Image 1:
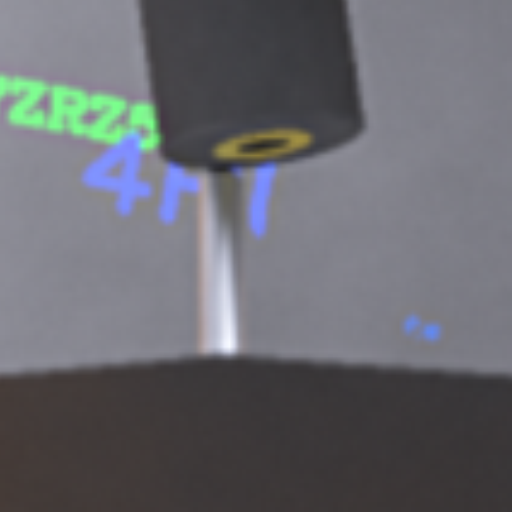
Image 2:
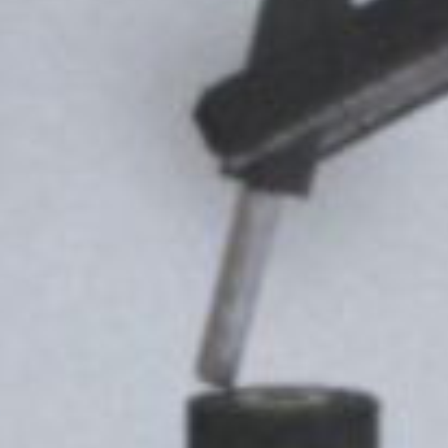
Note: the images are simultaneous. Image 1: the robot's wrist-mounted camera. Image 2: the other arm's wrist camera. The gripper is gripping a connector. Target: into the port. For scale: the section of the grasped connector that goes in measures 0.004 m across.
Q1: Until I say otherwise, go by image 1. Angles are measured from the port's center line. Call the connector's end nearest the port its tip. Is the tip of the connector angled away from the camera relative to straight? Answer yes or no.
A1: yes
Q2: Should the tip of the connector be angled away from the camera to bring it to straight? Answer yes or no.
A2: no
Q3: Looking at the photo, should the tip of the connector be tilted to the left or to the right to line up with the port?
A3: To the left.
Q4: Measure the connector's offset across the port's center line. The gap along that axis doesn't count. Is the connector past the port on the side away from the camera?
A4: Yes
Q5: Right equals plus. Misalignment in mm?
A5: -3.8 mm
